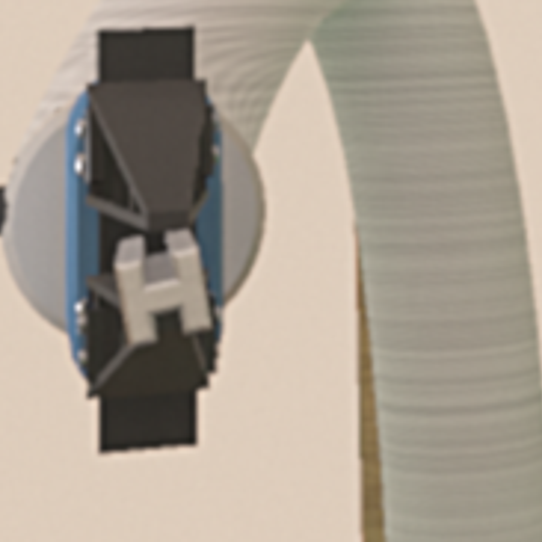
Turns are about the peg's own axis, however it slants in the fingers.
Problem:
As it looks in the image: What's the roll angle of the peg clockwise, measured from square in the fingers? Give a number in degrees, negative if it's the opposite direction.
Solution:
-10
